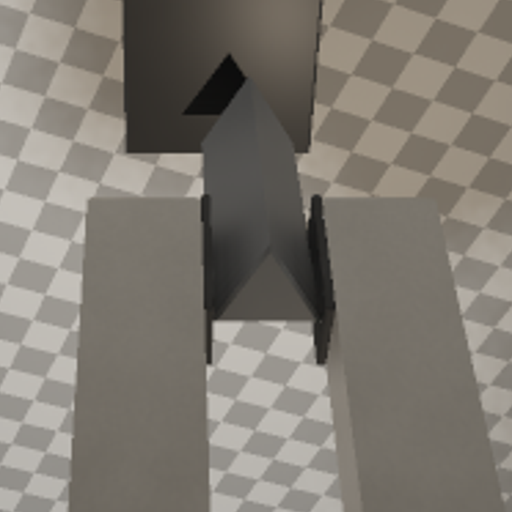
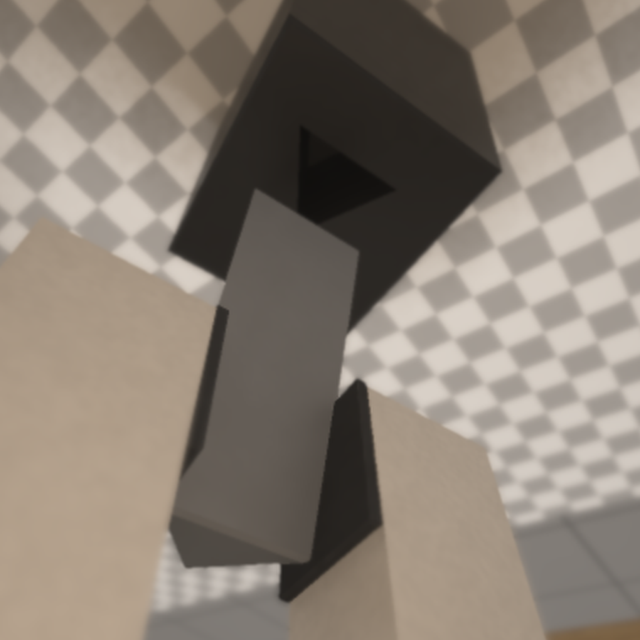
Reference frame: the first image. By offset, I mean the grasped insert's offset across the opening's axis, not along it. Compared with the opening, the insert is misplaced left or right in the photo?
Right
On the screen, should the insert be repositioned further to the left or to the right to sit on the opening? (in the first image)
It should be repositioned further to the left.
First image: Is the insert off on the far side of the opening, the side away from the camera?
No
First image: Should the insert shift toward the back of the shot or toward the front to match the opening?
Toward the back
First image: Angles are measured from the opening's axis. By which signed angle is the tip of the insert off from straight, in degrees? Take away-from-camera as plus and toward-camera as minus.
+7°
